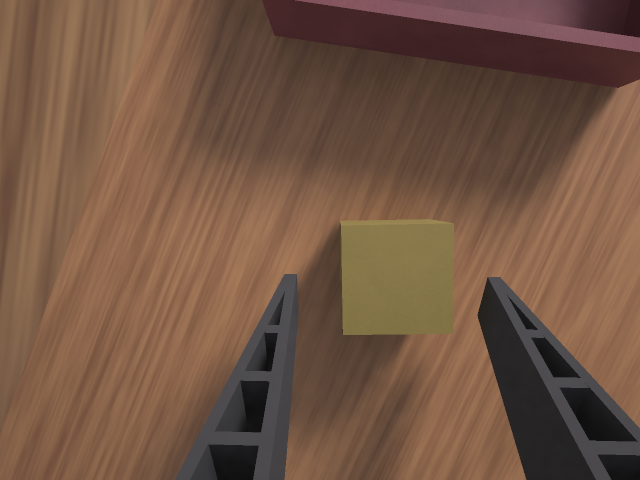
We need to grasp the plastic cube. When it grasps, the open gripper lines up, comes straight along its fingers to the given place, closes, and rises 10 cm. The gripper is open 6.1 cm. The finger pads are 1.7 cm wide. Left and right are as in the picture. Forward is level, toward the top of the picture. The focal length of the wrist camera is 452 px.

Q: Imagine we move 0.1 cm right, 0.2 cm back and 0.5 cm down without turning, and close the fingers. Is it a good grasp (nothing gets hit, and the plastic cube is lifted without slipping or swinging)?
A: Yes
